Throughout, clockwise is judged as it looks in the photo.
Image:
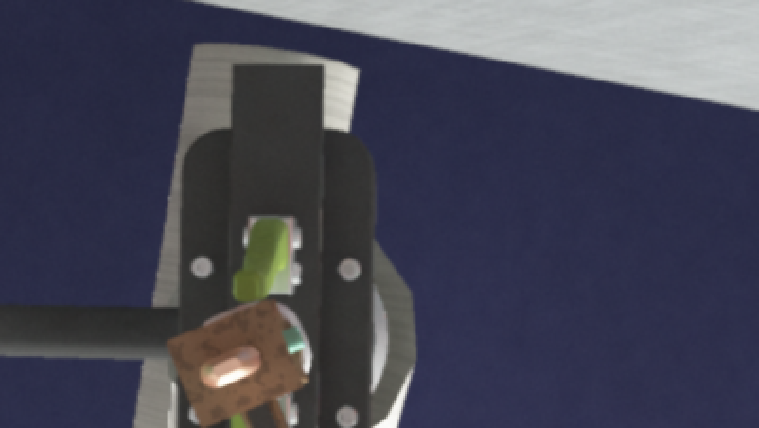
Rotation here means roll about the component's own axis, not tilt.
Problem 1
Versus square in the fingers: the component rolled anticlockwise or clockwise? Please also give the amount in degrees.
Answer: 24° anticlockwise
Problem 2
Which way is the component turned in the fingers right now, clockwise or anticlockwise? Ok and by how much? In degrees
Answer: 24° anticlockwise
